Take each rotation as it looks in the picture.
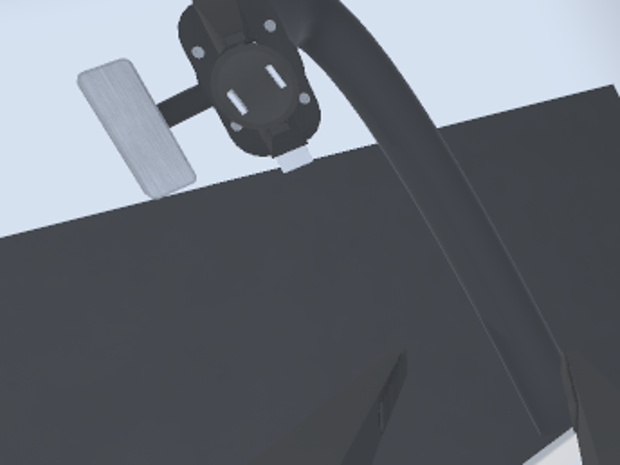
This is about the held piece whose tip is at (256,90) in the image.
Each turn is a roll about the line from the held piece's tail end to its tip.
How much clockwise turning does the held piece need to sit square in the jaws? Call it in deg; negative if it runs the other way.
12
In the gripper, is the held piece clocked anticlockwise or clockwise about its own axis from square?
anticlockwise
